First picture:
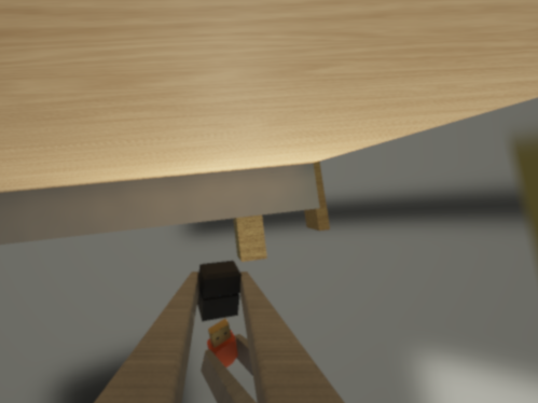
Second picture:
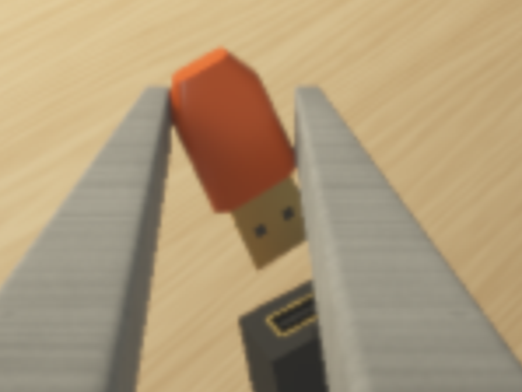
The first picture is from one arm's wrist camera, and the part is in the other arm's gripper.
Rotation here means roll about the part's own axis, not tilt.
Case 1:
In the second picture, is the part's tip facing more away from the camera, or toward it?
Away
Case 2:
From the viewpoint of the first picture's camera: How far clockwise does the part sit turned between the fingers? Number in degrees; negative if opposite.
12
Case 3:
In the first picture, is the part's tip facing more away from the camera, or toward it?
Toward
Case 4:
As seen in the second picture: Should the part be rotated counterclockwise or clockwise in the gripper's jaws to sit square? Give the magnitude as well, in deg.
12° clockwise
